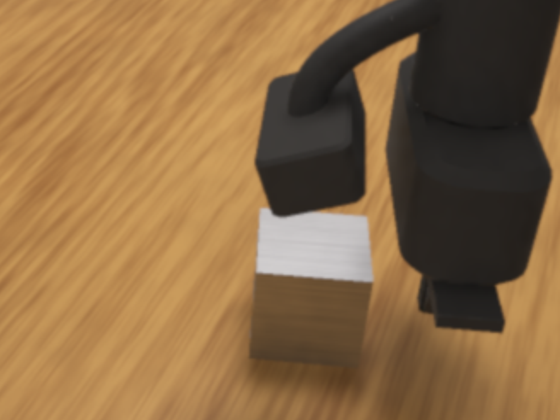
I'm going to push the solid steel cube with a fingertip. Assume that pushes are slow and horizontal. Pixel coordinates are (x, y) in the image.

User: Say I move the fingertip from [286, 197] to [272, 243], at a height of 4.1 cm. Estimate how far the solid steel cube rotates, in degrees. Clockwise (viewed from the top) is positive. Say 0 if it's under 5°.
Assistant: -30

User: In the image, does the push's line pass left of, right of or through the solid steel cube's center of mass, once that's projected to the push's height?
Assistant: Left of it

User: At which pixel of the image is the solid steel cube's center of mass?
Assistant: [308, 286]
